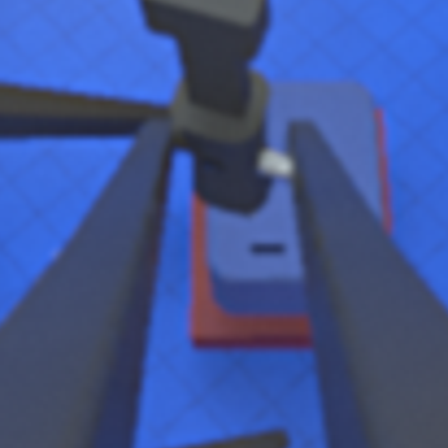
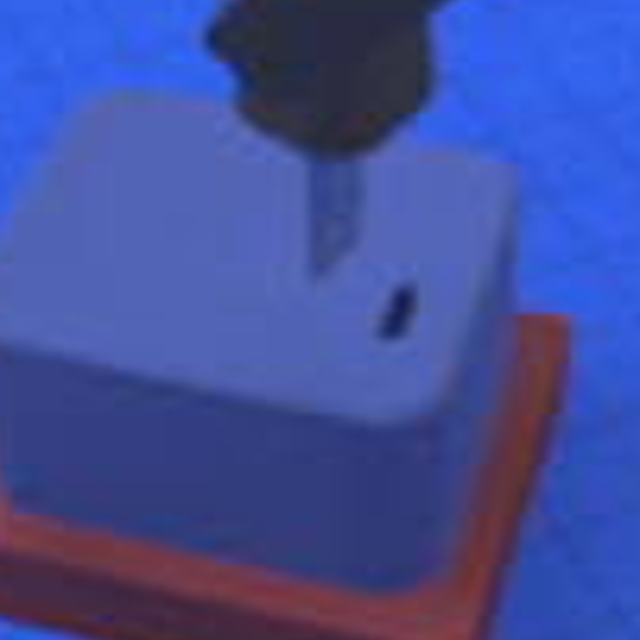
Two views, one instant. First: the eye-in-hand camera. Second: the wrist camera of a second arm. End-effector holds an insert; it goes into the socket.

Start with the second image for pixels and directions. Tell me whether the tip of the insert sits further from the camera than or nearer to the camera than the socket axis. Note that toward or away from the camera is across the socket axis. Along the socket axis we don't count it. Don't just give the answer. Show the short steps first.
The second image: bottom at (333, 258), socket at (399, 312)
The first image: bottom at (239, 211), socket at (267, 248)
Let g be the gap along the axis, d the offset away from the second image's camera, and s the offset to the right in the second image
s ≈ -5.1 mm
In the second image it looks 4.0 mm out along the axis: 0.71 g + 0.71 d + 0.02 s = 4.0
In the first image it looks -5.2 mm across the axis (right is positive): 0.95 d + 0.31 s = -5.2
Solving: g = 9.6 mm, d = -3.8 mm
So: Nearer

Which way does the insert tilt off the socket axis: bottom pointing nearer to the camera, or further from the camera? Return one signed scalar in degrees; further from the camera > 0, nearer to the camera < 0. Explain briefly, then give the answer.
If it were straight, the insert would be seen about 46° from end-on
It's seen about 44° from end-on
Its tail end leans 46 - 44 = 2° nearer to the camera, so its bottom points further from the camera
So: 2
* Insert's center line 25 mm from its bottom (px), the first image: (230, 159)
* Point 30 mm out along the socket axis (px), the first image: (269, 188)
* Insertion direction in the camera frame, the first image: [0.02, 0.47, 0.88]
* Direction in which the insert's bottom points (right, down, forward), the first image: [0.06, 0.45, 0.89]
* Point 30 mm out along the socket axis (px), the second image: (405, 8)
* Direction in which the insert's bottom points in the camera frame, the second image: [-0.01, 0.65, 0.76]
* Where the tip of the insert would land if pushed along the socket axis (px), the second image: (334, 345)
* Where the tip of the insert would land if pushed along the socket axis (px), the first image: (240, 229)
